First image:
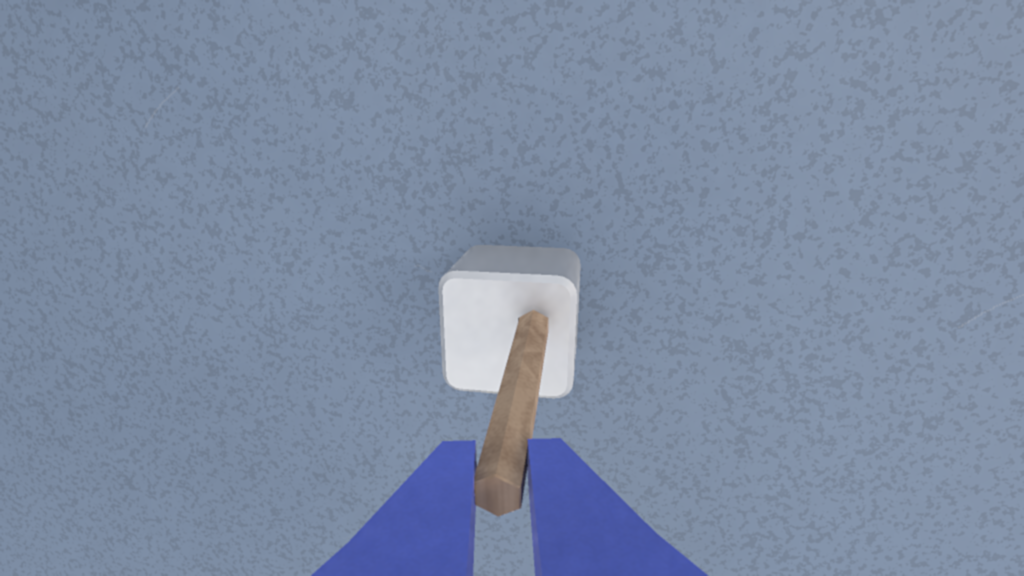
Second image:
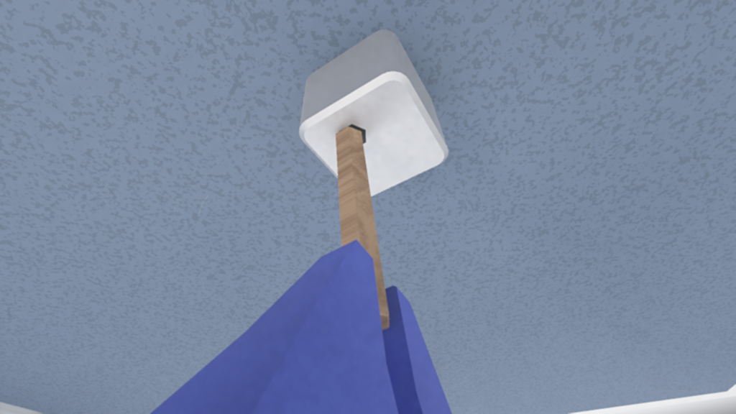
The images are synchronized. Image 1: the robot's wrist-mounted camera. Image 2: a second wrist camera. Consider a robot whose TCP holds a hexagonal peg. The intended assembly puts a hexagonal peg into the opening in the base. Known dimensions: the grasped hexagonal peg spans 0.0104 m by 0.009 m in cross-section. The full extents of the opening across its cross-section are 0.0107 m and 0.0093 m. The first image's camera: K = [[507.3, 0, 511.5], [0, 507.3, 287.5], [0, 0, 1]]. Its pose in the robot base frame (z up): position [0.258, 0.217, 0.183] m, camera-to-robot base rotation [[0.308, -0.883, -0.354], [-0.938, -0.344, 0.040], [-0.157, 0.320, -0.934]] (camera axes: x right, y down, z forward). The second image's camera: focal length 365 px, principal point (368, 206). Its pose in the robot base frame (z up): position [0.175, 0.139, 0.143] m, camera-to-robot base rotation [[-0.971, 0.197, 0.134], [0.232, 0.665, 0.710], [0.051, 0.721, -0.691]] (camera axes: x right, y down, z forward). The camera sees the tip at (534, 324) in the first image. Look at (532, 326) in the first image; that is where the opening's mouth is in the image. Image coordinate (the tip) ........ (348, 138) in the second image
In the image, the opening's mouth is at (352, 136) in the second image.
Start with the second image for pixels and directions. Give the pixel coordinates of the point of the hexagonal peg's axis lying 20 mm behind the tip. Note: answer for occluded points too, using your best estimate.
(352, 173)
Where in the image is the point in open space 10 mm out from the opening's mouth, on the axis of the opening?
(353, 154)
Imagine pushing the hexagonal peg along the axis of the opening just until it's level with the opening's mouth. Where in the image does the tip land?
(348, 137)
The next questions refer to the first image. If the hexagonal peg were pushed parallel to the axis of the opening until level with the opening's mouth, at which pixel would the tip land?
(534, 323)
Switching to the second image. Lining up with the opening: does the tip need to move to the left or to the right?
Right
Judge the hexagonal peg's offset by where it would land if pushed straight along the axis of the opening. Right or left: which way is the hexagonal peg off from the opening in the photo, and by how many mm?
Left, 1.4 mm
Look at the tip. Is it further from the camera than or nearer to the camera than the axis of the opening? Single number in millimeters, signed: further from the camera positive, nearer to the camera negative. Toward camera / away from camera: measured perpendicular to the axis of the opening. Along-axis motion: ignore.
0.1
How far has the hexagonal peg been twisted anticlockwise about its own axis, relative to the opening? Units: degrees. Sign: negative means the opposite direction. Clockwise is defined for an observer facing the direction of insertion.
1
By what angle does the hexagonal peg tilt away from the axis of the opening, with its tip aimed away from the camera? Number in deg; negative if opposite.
3
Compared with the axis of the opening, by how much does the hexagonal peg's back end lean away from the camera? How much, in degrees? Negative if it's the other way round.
-3
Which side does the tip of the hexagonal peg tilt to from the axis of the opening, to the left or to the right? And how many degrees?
2 degrees left
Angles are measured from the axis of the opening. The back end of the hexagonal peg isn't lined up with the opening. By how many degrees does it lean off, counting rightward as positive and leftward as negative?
+2°
